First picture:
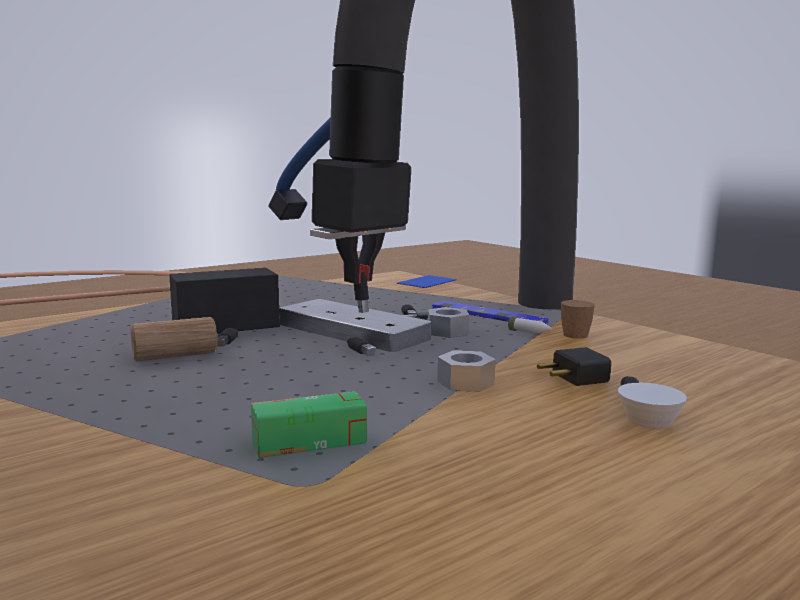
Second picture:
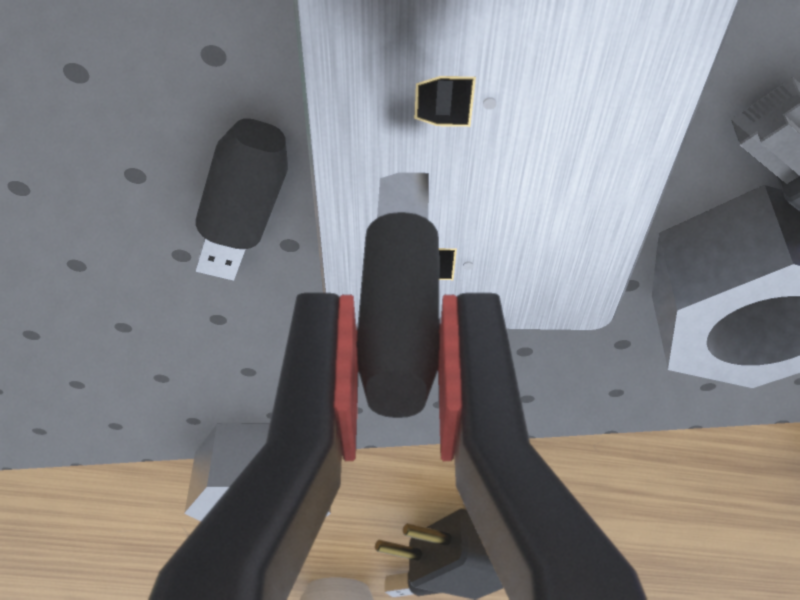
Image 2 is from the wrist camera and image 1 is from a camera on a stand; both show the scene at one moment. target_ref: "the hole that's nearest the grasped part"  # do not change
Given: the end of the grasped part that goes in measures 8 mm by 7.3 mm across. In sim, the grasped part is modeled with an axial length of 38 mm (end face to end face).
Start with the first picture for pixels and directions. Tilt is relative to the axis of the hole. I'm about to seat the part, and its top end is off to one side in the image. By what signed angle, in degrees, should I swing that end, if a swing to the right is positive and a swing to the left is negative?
6°
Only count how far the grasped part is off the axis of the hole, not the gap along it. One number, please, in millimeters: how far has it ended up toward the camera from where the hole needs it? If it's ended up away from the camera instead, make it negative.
+11.0 mm
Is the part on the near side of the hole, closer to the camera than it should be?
Yes
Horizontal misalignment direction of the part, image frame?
right
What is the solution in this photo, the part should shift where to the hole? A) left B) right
A
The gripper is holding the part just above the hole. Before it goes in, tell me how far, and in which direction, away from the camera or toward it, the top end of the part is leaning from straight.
4 degrees, away from the camera
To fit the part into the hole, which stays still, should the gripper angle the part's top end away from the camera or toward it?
Angle the top end 4 degrees toward the camera.
